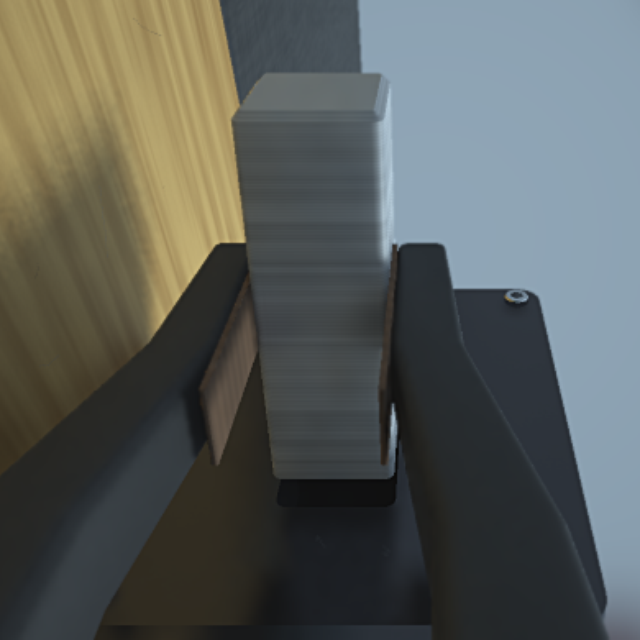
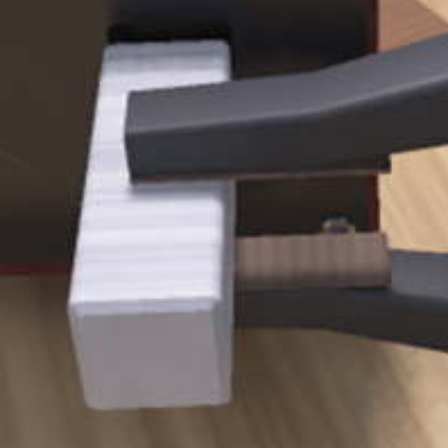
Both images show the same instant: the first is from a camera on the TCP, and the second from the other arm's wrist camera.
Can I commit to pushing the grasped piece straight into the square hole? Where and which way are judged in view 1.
Yes. It's lined up and straight, so push it straight in.
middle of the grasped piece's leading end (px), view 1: [339, 443]
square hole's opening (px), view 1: [341, 463]
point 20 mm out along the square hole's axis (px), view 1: [334, 368]
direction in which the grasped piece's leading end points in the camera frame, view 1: [0.00, 0.89, 0.45]
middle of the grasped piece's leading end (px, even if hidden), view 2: [172, 91]
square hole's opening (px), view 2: [173, 74]
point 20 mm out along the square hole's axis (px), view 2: [168, 149]
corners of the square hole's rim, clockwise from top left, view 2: [105, 24], [230, 19], [238, 122], [120, 127]
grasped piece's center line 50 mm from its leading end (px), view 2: [155, 302]
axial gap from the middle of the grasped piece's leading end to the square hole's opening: 4.6 mm
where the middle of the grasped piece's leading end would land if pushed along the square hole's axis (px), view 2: [173, 74]
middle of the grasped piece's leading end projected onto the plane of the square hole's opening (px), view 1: [341, 463]
